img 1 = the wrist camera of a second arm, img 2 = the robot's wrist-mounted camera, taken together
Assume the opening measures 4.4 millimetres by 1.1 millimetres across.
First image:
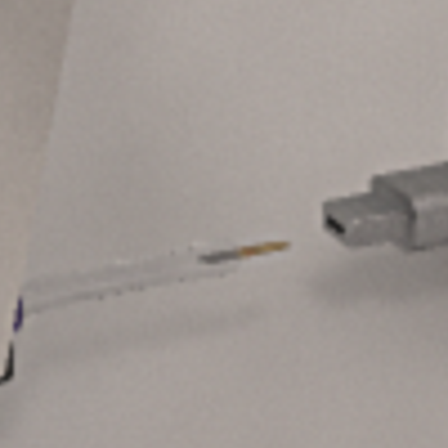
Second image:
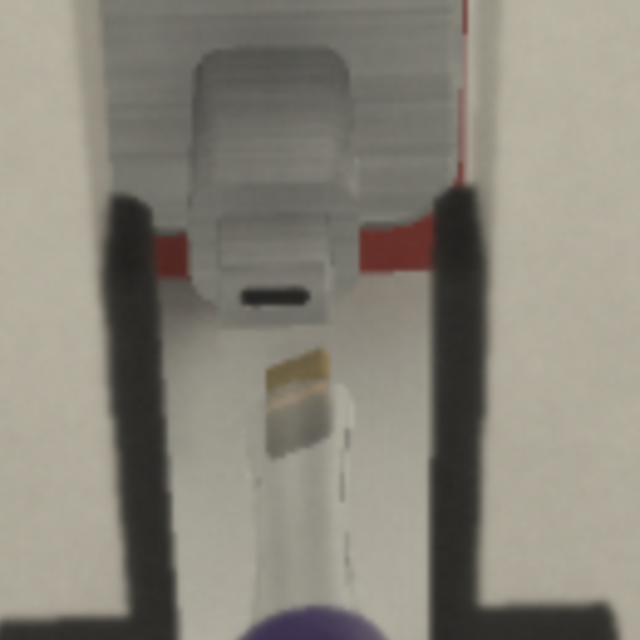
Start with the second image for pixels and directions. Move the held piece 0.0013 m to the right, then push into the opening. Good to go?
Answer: Not yet. That move goes the wrong way. Turn the held piece 20° clockwise, as seen from its rear end. Shift the held piece 0.0013 m to the left. Then push it straight in.
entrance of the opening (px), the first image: [335, 225]
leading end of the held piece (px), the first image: [281, 244]
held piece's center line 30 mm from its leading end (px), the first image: [61, 289]
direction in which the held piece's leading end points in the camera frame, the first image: [0.84, -0.09, 0.54]
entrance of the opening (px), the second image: [275, 298]
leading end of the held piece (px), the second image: [297, 363]
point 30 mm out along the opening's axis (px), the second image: [277, 521]
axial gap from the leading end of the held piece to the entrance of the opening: 0.0087 m
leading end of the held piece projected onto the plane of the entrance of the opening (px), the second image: [295, 304]
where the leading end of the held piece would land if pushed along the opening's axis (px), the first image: [340, 232]
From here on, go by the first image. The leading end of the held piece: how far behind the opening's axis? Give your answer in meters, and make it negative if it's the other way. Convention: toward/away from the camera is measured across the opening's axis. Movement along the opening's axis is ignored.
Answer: -0.0009
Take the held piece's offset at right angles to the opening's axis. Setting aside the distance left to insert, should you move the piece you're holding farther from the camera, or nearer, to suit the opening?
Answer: Farther
